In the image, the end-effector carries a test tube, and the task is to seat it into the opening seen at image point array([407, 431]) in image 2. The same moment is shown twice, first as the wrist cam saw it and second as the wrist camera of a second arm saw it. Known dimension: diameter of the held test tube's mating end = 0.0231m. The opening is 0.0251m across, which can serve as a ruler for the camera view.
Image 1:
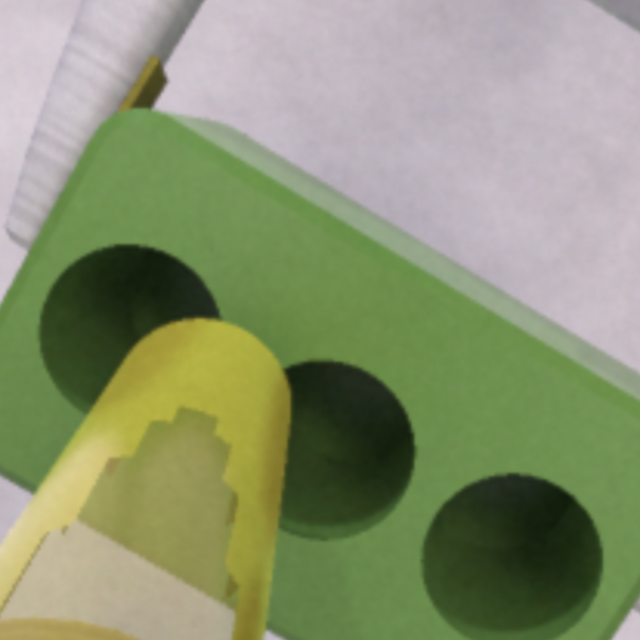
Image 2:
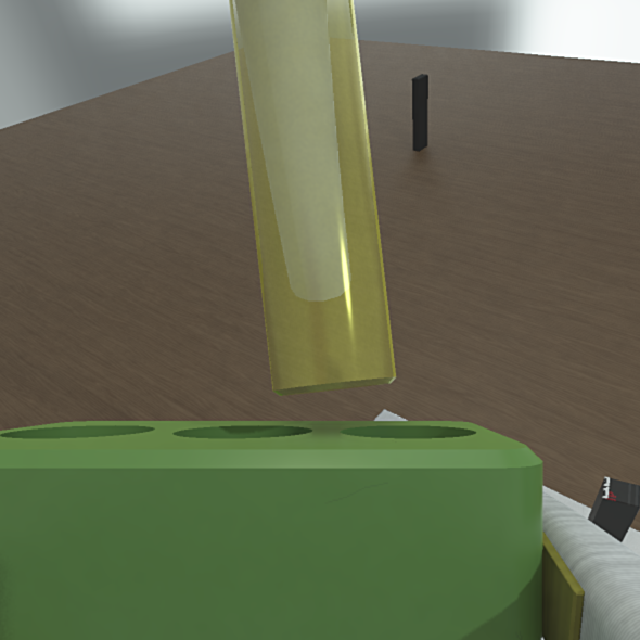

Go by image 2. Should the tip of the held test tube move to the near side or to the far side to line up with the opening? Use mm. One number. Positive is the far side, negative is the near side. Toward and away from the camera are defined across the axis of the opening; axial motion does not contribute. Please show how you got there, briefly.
Image 2: tip at [335, 389], opening at [407, 431]
Image 1: tip at [203, 404], opening at [131, 337]
Let g be the gap along the axis, d the offset away from image 2's camera, and s the offset to the right in image 2
s ≈ -13.4 mm
In image 2 it looks 7.7 mm out along the axis: 1.0 g + 0.1 d + 0.01 s = 7.7
In image 1 it looks -4.1 mm out along the axis: 0.25 g + 0.82 d + 0.51 s = -4.1
Solving: g = 7.7 mm, d = 1.0 mm
Answer: -1.0
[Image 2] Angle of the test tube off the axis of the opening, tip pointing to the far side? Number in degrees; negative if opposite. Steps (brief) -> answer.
Tip at [335, 389]
50 mm back along its center line: [305, 124]
If it were straight, that would be at [335, 120]
The difference has a component of 2.7 px to the far side
At about 2.71 px/mm, that's 2.7 / 2.71 = 1.0 mm
Its tail end leans asin(1.0 / 50) = 1° that way, so its tip points to the near side
Answer: -1
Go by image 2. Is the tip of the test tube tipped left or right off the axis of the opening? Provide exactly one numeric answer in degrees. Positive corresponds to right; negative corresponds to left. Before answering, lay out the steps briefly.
Tip at [335, 389]
50 mm back along its center line: [305, 124]
If it were straight, that would be at [335, 120]
The difference has a component of 30.2 px left
At about 5.36 px/mm, that's 30.2 / 5.36 = 5.6 mm
Its tail end leans asin(5.6 / 50) = 6° that way, so its tip points right
Answer: +6
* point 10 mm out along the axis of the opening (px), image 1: [114, 346]
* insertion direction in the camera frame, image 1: [0.02, -0.17, 0.98]
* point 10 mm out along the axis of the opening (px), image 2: [407, 377]
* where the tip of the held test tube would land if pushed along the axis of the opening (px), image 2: [335, 430]
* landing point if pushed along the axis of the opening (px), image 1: [212, 395]
